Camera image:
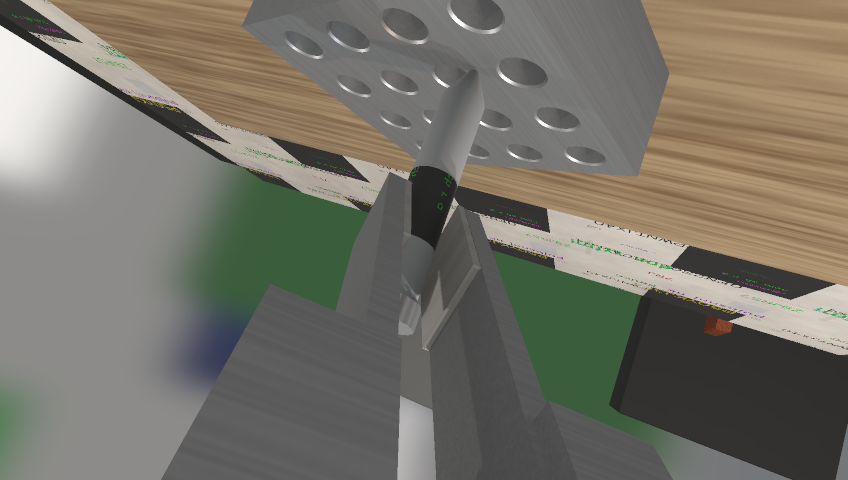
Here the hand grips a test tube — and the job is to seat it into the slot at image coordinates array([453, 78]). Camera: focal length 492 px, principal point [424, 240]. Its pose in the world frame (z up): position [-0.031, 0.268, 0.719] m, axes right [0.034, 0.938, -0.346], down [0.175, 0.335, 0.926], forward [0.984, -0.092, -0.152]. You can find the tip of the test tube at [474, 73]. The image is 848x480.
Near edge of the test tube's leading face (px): [475, 69]
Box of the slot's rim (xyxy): [433, 65, 474, 91]
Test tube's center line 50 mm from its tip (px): [419, 219]
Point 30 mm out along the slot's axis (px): [420, 166]
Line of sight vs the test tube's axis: 47°
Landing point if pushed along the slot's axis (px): [475, 68]

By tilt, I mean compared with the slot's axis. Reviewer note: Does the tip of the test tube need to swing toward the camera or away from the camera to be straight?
The tip needs to swing 15° toward the camera.

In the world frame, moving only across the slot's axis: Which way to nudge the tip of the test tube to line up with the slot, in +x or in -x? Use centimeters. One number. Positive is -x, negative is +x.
-1.00

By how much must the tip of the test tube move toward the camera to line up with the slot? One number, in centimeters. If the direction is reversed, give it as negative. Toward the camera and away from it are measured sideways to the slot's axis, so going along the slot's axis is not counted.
-1.08

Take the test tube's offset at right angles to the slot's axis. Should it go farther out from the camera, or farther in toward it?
Farther out from the camera, 10.8 mm.

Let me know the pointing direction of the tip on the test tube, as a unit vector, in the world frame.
[0.25, -0.03, -0.97]

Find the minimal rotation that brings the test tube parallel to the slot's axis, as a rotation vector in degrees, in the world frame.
[2, 15, 0]
